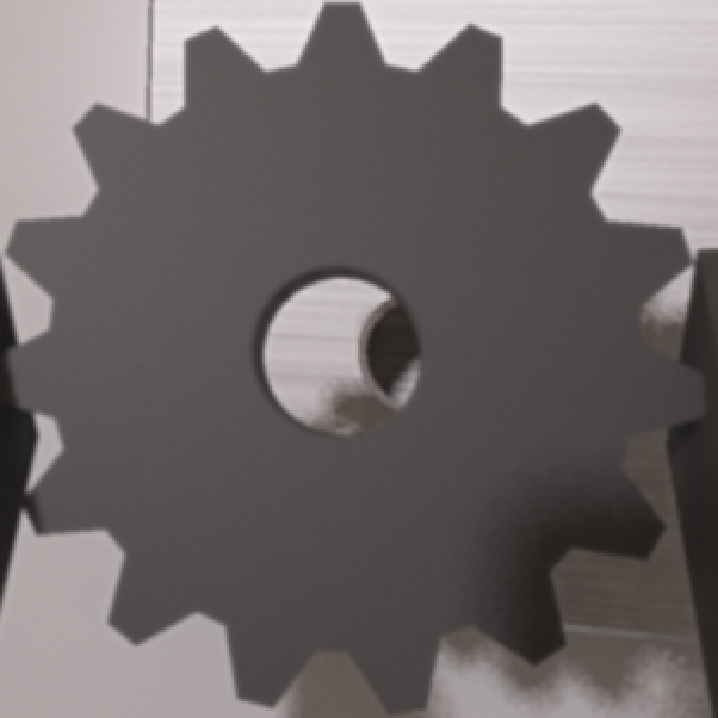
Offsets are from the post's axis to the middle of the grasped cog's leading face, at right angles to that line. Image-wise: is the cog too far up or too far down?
Too far up
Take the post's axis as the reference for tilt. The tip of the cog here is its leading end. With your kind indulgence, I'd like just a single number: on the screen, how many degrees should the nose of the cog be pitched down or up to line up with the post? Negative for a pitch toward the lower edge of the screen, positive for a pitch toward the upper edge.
+8°
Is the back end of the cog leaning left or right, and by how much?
Right, 7°
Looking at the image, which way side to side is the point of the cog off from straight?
Left
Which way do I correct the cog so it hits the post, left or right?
right
